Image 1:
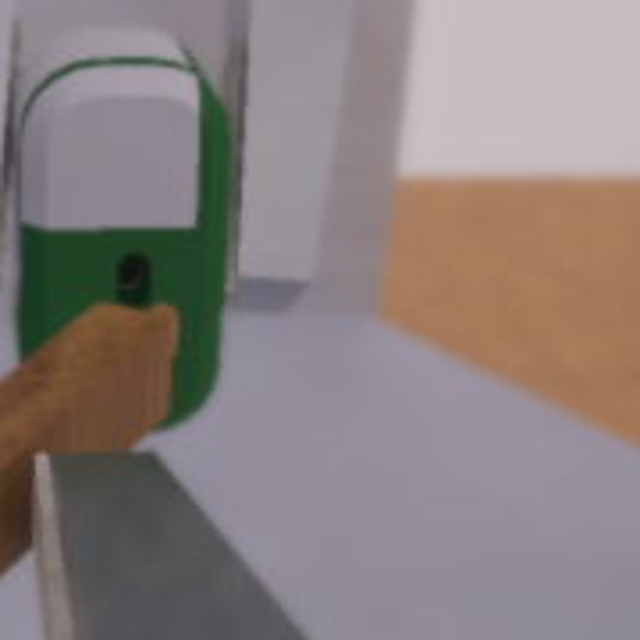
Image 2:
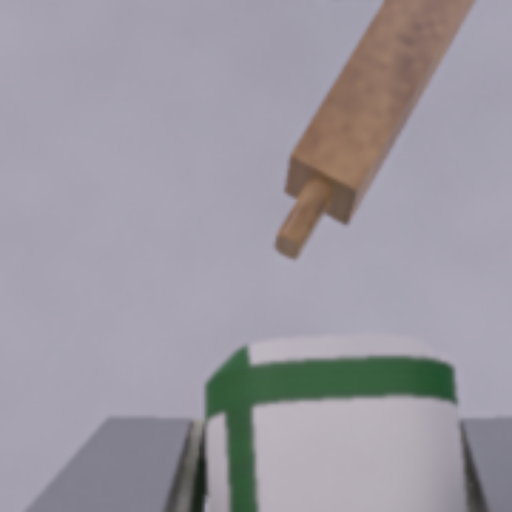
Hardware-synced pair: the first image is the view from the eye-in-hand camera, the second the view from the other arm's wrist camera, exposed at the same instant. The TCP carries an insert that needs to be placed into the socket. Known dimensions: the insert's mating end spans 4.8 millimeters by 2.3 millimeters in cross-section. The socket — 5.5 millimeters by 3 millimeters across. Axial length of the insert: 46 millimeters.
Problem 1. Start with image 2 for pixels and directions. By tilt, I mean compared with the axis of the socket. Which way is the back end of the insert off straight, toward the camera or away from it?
Away from the camera, by 4°.
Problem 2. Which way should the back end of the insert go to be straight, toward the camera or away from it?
Toward the camera, by 4°.
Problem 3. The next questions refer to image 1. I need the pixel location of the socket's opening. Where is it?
(134, 281)
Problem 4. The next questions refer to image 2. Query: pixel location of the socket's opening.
(307, 388)
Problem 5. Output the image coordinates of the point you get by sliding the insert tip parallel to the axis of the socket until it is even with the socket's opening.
(295, 387)
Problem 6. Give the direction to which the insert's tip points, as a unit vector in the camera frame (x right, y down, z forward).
[-0.47, 0.79, -0.39]
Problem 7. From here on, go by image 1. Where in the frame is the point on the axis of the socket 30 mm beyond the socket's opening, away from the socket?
(182, 437)
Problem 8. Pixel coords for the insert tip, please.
(164, 330)
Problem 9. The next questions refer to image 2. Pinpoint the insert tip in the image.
(286, 247)
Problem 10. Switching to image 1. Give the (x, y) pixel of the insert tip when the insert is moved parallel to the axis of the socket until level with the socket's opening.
(146, 275)
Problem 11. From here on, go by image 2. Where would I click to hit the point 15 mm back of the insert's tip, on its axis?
(368, 109)
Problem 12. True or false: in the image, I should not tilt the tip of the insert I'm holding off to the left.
True
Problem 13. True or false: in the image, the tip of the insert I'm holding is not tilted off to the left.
False
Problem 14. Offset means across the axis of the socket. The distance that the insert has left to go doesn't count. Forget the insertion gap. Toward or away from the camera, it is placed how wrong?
Too much toward the camera
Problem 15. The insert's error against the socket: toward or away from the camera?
Toward
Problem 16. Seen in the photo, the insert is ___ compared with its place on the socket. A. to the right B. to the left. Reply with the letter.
B
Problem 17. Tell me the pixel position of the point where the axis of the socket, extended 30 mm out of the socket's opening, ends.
(287, 60)
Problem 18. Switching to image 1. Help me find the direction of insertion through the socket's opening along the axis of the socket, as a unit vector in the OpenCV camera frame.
[-0.02, -0.27, 0.96]
